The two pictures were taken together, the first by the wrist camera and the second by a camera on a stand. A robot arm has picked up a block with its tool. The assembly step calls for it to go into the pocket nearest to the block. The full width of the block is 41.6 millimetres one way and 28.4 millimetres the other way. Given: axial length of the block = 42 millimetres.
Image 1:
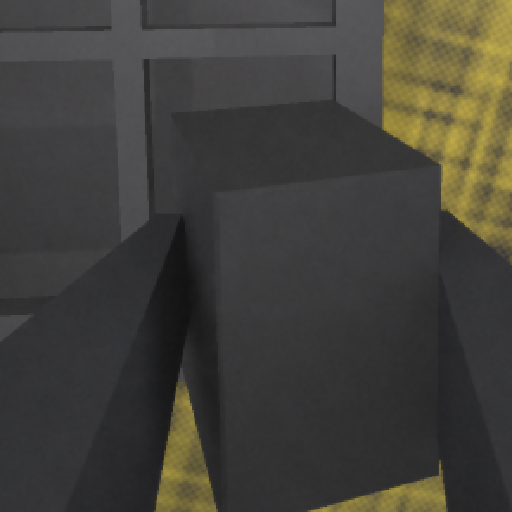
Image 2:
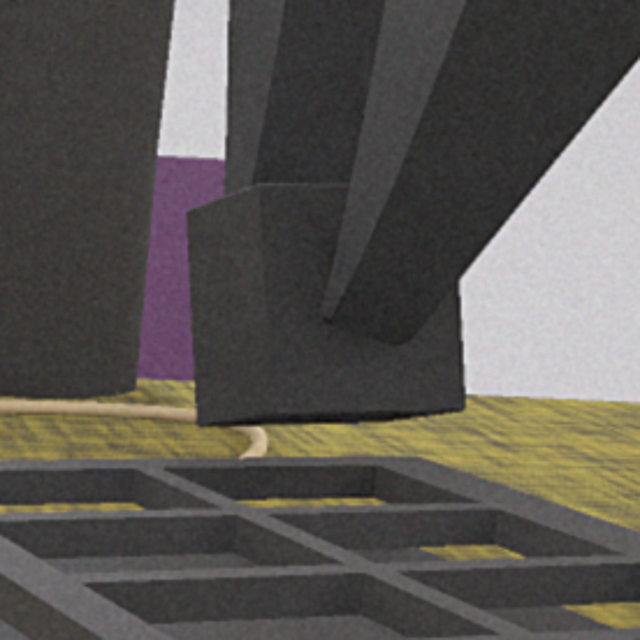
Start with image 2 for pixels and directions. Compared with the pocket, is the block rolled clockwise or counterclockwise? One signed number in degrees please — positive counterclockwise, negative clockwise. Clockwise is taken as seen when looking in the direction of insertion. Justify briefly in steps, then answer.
Across its leading end, its midline runs from [234, 421] to [420, 417]
Matched to the pocket, that would run from [234, 421] to [420, 417]
So it's rolled about 0°
Answer: 0
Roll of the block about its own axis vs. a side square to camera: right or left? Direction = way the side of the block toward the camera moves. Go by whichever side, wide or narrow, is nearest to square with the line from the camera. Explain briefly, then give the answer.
Across its leading end, its midline runs from [234, 421] to [420, 417]
Square to the camera, that would run from [221, 425] to [439, 413]
So it's rolled about 32° right
Answer: right
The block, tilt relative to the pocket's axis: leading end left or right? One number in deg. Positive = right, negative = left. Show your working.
Leading end at [329, 419]
30 mm back along its center line: [321, 261]
If it were straight, that would be at [345, 260]
The difference has a component of 23.9 px left
At about 5.41 px/mm, that's 23.9 / 5.41 = 4.4 mm
Its tail end leans asin(4.4 / 30) = 8° that way, so its leading end points right
Answer: 8
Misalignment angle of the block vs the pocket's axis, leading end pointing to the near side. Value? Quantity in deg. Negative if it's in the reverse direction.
12
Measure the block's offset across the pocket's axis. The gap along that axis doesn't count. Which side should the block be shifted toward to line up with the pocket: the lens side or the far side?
the lens side
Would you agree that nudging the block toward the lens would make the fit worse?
No
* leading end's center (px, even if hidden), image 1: [256, 222]
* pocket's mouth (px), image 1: [243, 183]
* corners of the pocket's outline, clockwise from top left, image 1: [142, 58], [335, 54], [337, 300], [152, 308]
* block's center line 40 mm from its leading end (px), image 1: [331, 338]
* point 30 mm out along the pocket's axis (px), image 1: [234, 251]
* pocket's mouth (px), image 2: [317, 484]
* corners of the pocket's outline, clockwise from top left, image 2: [159, 467], [376, 464], [481, 502], [249, 507]
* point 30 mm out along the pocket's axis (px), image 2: [333, 326]
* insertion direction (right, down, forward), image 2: [-0.06, 0.97, 0.21]
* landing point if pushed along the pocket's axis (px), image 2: [323, 481]
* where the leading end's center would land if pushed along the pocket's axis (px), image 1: [258, 197]
